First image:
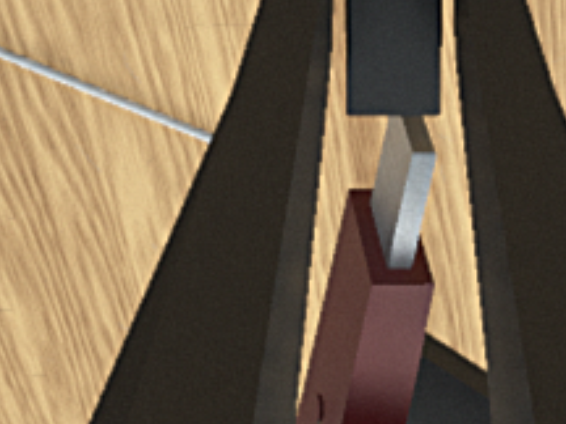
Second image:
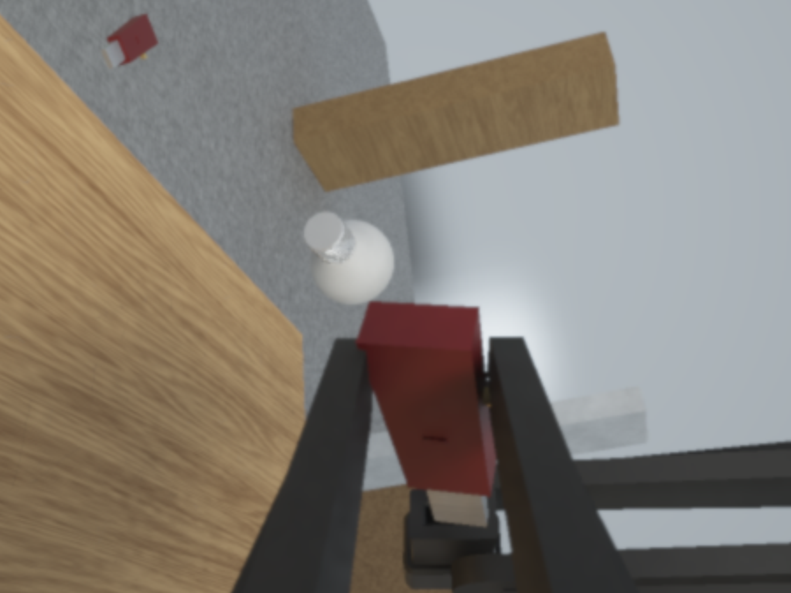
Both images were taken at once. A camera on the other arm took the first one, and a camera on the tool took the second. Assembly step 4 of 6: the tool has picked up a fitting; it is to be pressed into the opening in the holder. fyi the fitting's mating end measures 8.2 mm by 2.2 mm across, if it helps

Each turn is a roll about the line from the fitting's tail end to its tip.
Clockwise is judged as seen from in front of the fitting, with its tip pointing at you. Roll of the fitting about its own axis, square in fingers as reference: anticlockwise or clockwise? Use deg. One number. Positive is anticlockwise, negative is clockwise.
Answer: 12
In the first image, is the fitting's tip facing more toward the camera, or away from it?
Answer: Toward
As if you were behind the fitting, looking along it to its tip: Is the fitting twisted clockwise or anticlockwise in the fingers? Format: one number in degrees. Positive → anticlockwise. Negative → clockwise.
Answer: -12
